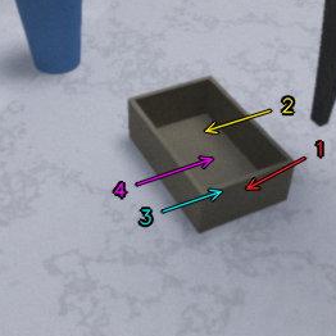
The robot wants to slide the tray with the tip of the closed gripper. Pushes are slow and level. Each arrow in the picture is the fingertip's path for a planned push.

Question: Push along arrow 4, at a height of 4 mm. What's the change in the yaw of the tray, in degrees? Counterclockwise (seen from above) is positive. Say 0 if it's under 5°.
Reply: 0
